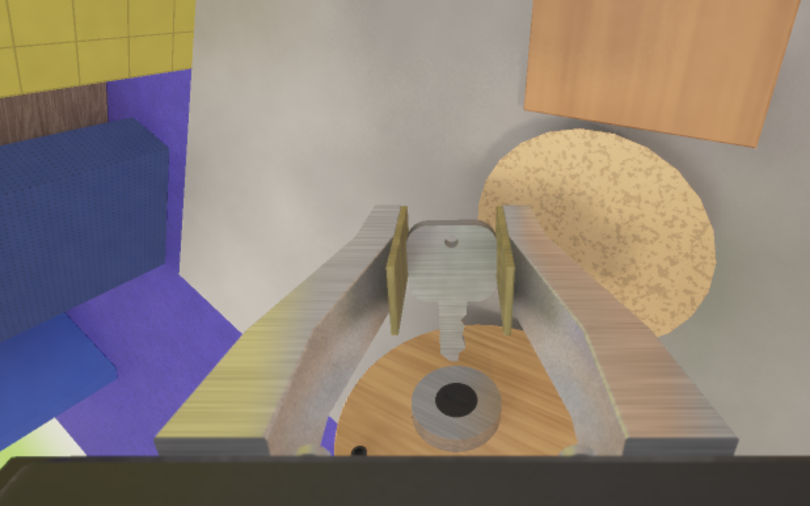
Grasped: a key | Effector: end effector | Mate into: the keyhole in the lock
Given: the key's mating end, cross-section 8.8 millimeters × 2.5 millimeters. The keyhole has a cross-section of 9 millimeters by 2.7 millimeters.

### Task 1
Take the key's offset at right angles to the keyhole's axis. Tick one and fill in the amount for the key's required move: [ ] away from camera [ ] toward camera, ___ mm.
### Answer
Away from camera, 1 mm

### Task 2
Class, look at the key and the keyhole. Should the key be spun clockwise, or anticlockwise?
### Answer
clockwise

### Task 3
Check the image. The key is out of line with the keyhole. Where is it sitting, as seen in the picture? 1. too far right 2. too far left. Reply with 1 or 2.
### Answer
2

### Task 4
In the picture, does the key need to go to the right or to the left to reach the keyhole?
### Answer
It needs to go to the right.
